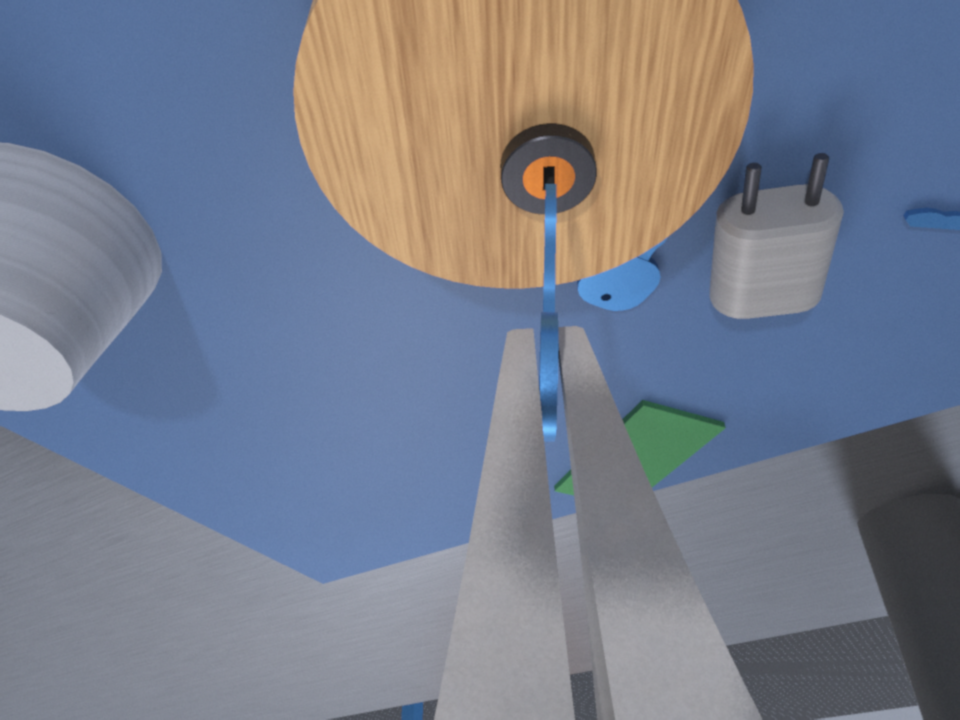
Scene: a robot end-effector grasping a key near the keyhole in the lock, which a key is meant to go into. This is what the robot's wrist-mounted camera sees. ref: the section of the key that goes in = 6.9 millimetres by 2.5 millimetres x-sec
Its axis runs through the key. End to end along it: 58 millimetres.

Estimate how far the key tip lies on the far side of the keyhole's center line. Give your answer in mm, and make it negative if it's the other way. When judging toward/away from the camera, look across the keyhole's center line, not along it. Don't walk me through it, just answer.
-8.5
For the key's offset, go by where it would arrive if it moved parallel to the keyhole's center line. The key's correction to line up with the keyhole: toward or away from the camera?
Away
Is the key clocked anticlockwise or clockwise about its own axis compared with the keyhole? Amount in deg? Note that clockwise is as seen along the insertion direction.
0°
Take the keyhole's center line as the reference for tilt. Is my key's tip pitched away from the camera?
No.
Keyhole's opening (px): (548, 178)
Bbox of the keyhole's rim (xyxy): [542, 165, 555, 190]
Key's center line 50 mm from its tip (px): (547, 403)
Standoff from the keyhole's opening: 13.7 mm
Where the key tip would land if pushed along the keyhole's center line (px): (547, 149)
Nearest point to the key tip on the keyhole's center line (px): (552, 214)
